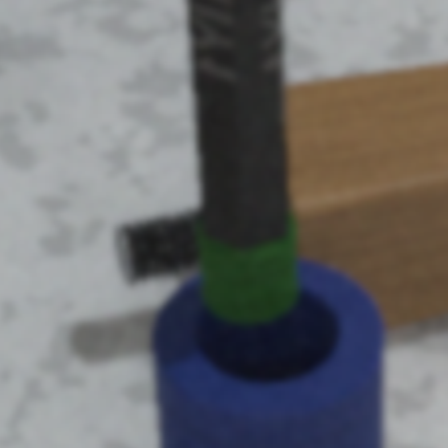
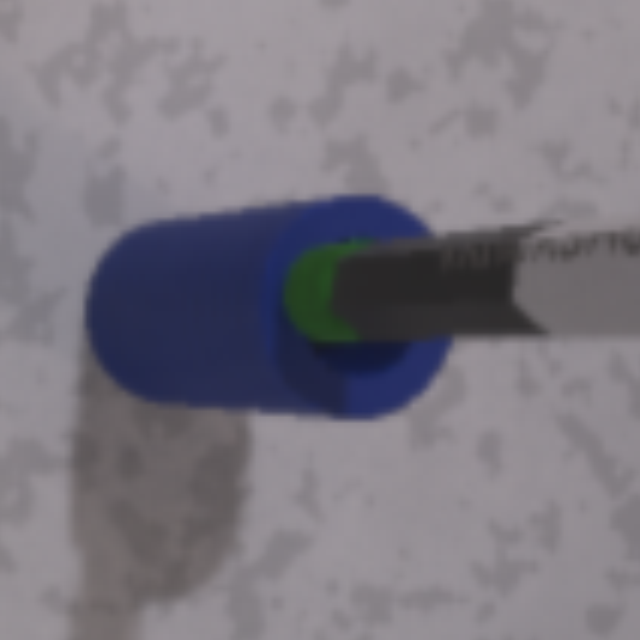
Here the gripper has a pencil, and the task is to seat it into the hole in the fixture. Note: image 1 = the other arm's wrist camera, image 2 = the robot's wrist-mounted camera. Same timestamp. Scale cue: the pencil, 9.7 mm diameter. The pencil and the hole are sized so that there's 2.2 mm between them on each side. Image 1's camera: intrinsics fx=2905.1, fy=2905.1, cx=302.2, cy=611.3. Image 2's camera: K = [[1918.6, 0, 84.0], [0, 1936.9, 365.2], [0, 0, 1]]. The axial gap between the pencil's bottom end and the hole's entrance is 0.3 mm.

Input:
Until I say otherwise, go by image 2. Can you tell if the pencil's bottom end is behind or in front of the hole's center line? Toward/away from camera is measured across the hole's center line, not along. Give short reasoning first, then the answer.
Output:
Image 2: leading end at (322, 293), hole at (362, 307)
Image 1: leading end at (250, 298), hole at (267, 331)
Let g be the gap along the axis, d the offset away from image 2's camera, and s the offset downward in image 2
s ≈ -1.5 mm
In image 2 it looks -4.0 mm out along the axis: 0.5 g + 0.87 d + 0.01 s = -4.0
In image 1 it looks 3.4 mm out along the axis: 0.72 g - 0.55 d - 0.41 s = 3.4
Solving: g = 0.3 mm, d = -4.7 mm
So: in front

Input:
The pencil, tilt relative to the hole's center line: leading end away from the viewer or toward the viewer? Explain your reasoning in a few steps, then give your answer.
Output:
Leading end at (322, 293)
50 mm back along its center line: (620, 275)
If it were straight, that would be at (635, 281)
The difference has a component of 14.2 px toward the viewer
At about 10.71 px/mm, that's 14.2 / 10.71 = 1.3 mm
Its tail end leans asin(1.3 / 50) = 1° that way, so its leading end points away from the viewer
So: away

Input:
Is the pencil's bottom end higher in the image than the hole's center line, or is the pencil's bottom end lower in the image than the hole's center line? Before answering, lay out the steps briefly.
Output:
Leading end at (322, 293), hole at (362, 307)
Gap along the axis ≈ 0.3 mm
Pushed straight in, it lands at (321, 293)
Its miss has a component of 15.2 px toward the top of the picture
Scale that way ≈ 9.89 px/mm
Offset = 15.2 / 9.89 = 1.5 mm
So: higher

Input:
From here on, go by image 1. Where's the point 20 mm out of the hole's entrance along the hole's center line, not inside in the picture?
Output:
(261, 176)

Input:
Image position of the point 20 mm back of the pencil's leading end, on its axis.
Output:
(242, 138)

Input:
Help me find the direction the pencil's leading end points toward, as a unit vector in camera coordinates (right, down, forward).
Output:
[0.03, 0.67, 0.74]

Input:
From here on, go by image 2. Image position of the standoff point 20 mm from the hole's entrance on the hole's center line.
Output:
(470, 304)

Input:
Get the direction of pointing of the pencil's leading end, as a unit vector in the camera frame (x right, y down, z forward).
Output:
[-0.34, -0.01, 0.94]

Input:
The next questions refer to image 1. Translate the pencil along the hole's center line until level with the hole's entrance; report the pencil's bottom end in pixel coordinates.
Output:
(250, 299)

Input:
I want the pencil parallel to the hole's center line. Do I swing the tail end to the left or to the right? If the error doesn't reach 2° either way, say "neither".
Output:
neither
